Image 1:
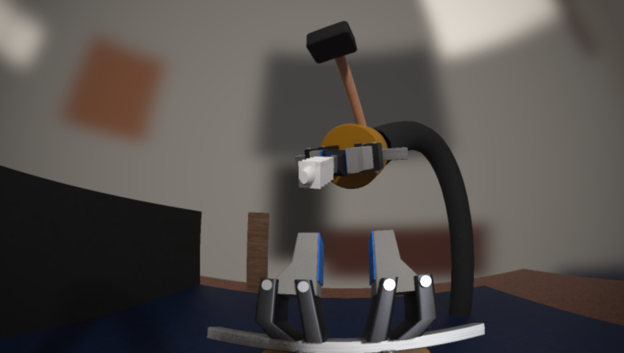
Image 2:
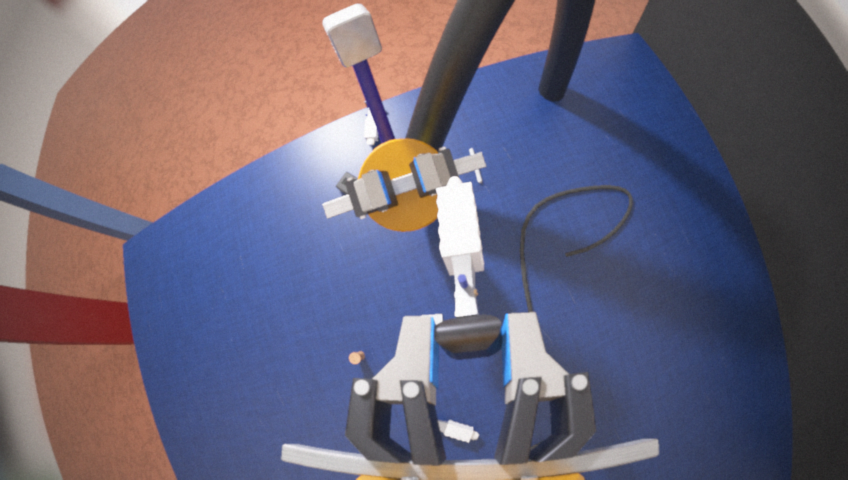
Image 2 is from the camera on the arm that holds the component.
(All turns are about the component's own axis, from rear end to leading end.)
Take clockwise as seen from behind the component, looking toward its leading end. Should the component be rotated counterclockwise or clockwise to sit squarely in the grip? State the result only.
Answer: clockwise
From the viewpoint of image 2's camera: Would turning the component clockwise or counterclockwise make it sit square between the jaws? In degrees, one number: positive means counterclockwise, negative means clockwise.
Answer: -6
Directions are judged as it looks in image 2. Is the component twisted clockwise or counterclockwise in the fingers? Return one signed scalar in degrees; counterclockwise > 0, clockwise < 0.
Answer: 6
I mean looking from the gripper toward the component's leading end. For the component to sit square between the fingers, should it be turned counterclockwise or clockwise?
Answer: clockwise
